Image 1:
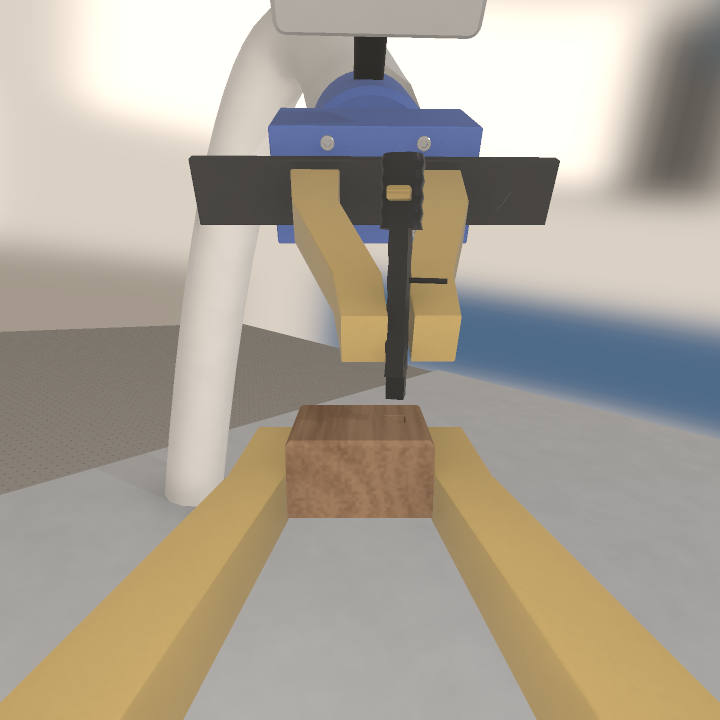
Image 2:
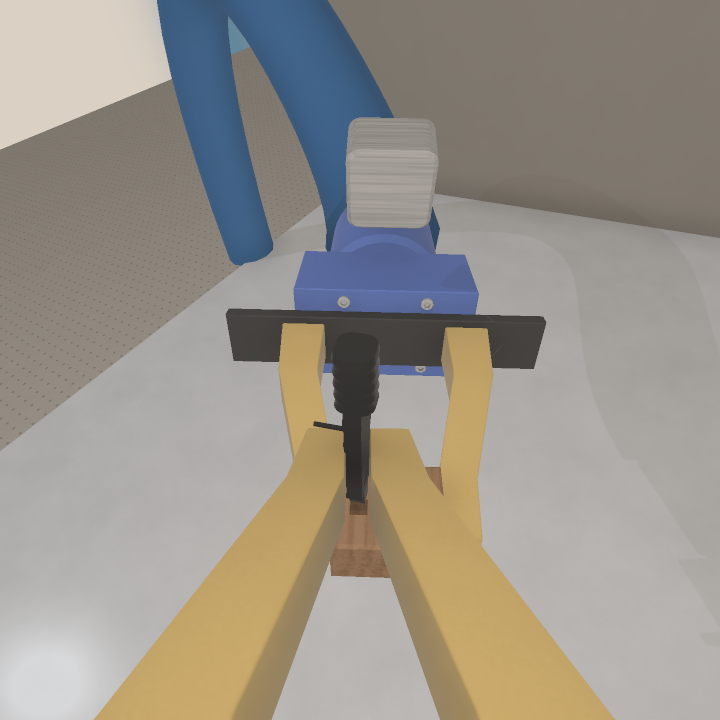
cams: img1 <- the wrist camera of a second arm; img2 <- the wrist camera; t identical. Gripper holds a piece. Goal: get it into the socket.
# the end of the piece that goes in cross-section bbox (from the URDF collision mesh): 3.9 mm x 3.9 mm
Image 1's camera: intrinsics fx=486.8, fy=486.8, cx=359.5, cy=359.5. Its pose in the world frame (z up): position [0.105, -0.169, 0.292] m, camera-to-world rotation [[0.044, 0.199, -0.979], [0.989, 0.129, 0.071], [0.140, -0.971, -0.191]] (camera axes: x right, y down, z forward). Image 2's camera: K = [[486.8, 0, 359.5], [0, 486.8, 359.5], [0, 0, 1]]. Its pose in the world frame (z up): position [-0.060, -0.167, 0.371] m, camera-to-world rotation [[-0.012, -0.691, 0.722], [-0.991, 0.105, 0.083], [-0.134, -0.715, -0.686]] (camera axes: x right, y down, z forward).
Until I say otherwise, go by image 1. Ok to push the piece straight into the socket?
Not yet. Roll the piece 11 degrees counterclockwise, as seen from its back end. Then guide it straight in.

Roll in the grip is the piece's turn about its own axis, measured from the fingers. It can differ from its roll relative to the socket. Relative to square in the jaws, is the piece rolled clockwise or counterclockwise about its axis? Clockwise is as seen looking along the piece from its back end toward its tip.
clockwise

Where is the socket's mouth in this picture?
[395, 418]

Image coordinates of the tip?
[395, 397]

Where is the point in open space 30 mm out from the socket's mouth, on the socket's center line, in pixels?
[397, 280]

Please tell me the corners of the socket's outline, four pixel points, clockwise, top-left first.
[384, 415], [404, 415], [405, 422], [385, 422]

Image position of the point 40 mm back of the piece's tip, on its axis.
[402, 203]

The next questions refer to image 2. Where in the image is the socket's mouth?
[358, 506]

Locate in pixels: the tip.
[358, 495]

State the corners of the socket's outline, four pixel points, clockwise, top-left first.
[350, 498], [367, 499], [367, 514], [349, 514]

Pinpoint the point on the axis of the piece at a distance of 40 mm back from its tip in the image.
[356, 381]

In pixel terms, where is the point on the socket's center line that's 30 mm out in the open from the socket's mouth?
[359, 431]

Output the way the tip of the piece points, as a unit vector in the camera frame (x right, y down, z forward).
[0.01, 0.74, 0.68]

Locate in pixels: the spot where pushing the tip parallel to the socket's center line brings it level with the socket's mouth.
[358, 506]

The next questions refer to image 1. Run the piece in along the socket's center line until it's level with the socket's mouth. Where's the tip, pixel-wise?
[395, 419]
